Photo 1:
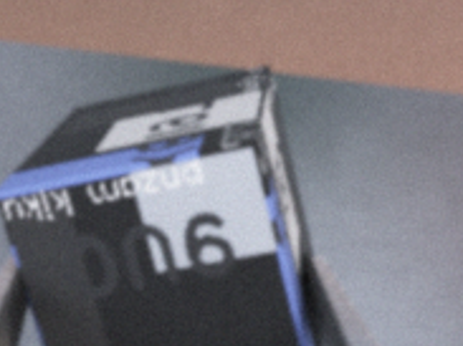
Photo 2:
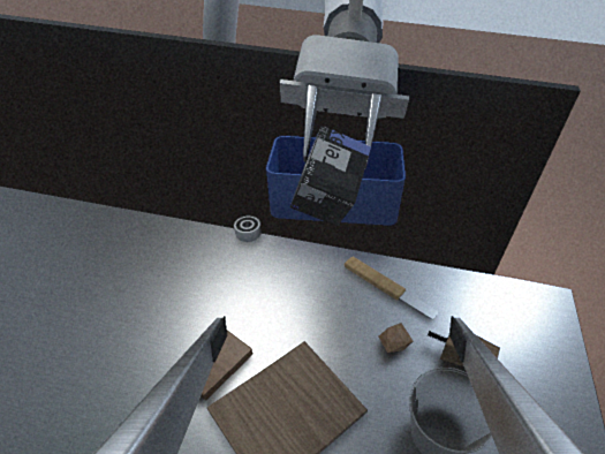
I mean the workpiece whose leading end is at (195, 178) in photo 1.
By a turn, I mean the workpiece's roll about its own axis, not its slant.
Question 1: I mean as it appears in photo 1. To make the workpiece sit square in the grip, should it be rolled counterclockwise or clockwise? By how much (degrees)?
Clockwise, 15 degrees
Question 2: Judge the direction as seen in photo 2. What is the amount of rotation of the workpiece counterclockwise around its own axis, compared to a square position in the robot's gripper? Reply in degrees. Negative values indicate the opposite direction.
-15
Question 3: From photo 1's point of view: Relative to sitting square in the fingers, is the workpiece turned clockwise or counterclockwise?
Counterclockwise
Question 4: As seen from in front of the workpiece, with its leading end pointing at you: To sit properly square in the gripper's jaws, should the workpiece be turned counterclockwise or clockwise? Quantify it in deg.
Counterclockwise, 15 degrees
